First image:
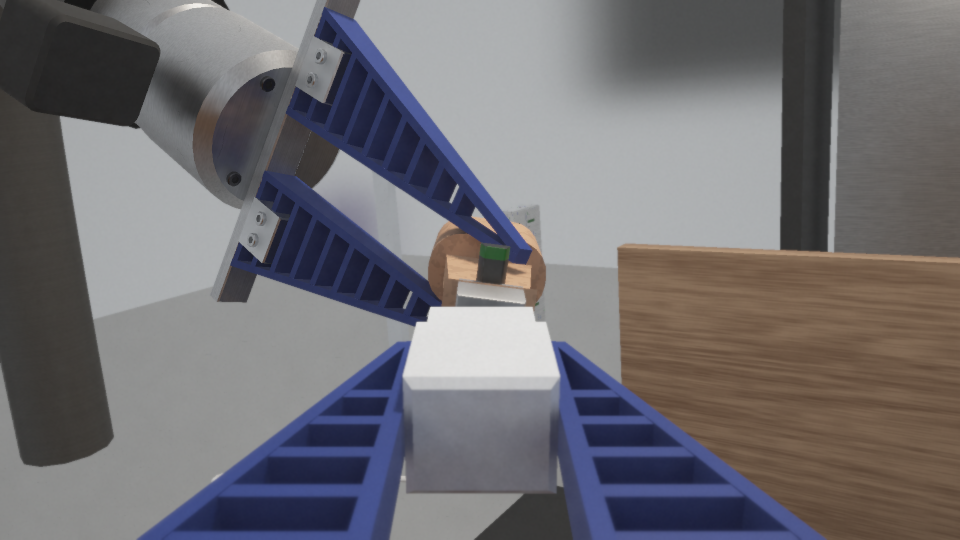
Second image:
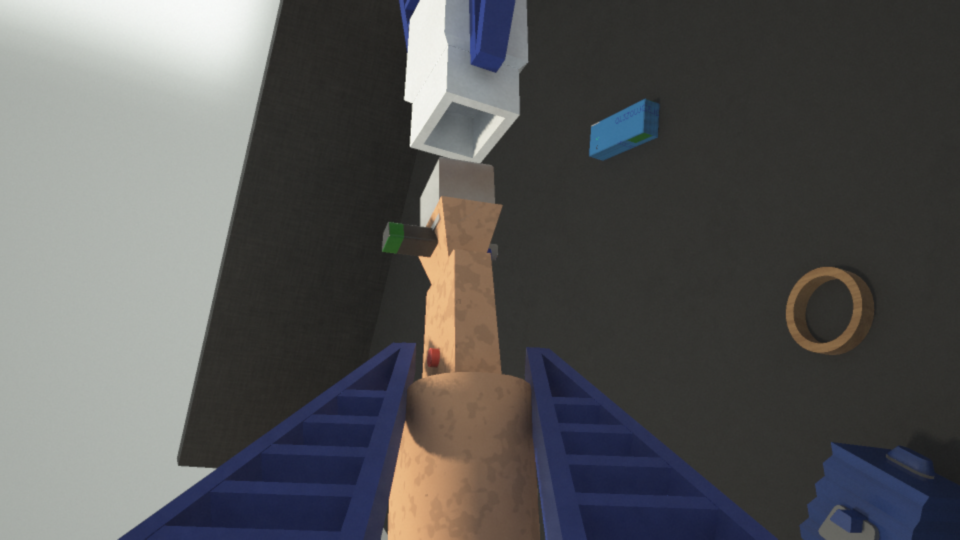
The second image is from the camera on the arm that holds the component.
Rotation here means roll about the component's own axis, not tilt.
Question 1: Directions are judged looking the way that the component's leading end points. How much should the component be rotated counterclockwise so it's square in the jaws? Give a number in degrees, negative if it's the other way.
16.5
